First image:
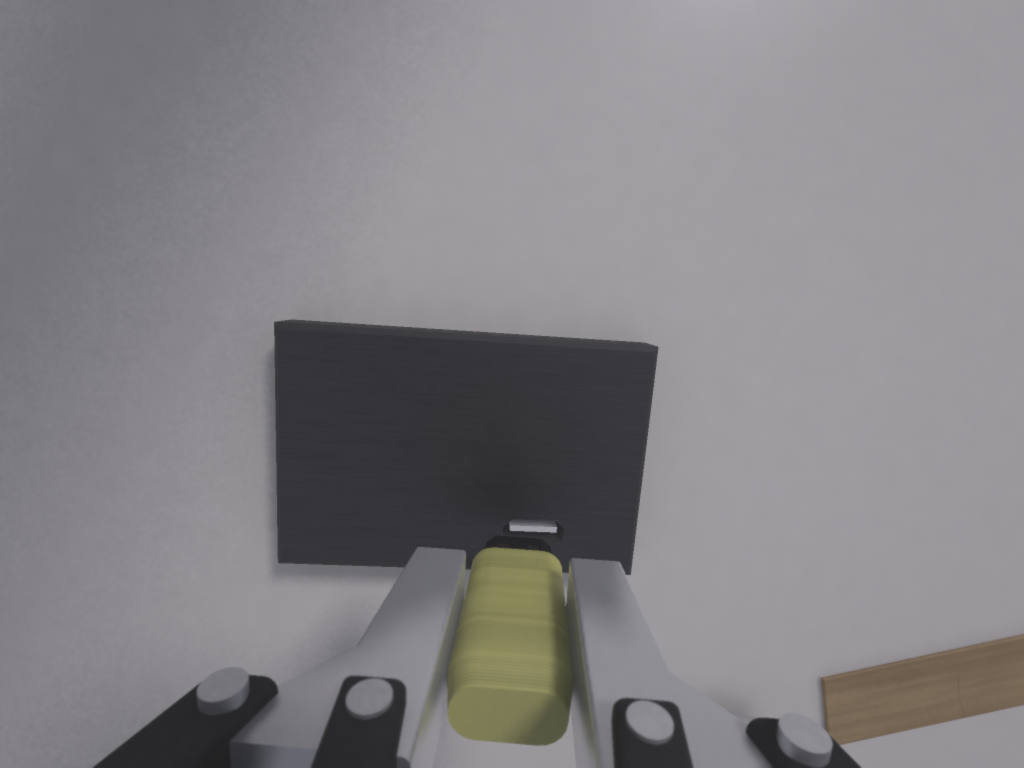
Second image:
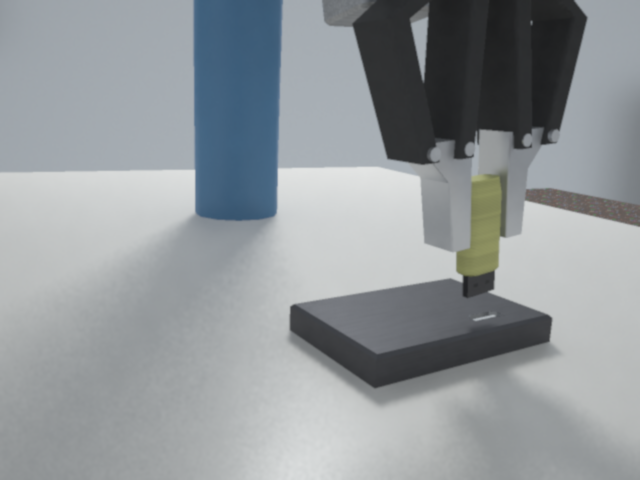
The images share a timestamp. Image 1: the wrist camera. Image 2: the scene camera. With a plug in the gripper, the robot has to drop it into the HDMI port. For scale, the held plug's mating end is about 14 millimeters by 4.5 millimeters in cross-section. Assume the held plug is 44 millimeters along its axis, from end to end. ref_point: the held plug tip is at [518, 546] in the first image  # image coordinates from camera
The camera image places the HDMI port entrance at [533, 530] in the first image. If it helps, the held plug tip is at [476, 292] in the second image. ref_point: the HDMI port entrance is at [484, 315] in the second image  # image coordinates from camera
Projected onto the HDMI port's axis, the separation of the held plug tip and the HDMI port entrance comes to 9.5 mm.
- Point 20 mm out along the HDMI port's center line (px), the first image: [543, 578]
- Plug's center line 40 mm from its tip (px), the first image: [509, 694]
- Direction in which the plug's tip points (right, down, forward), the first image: [0.04, -0.18, 0.98]
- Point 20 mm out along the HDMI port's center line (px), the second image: [489, 265]
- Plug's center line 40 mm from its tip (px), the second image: [479, 187]
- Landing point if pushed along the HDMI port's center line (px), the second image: [474, 316]
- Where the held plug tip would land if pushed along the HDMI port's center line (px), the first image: [515, 525]

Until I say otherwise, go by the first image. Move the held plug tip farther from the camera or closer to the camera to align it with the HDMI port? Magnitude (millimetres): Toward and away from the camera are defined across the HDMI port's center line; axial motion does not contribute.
Farther, 2.0 mm

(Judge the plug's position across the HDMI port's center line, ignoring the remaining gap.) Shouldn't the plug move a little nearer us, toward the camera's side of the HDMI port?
No

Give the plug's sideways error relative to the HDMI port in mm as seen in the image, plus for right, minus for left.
-4.0 mm

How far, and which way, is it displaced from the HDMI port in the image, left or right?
4.0 mm left

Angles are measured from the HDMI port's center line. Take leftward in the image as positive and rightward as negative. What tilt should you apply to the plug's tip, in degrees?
6°
